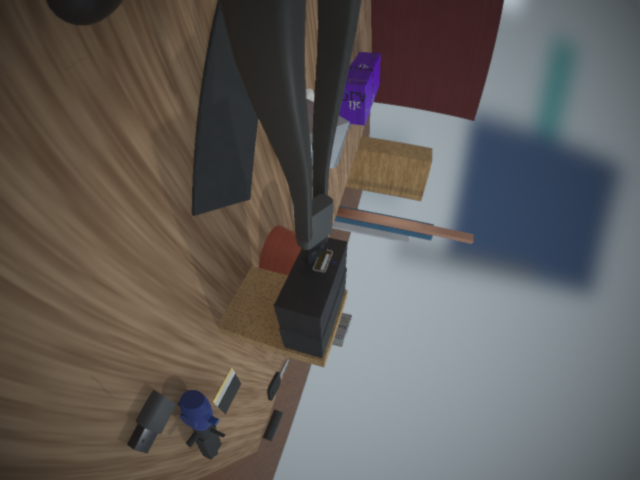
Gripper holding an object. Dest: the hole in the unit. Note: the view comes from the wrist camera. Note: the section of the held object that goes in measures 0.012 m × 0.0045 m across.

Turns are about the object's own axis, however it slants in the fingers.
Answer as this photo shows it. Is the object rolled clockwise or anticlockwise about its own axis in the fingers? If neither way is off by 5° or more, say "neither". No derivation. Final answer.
Clockwise

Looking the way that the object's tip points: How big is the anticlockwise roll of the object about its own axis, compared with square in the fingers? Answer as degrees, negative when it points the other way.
-27

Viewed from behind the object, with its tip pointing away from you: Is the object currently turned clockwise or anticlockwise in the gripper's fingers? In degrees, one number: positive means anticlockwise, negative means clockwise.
-27
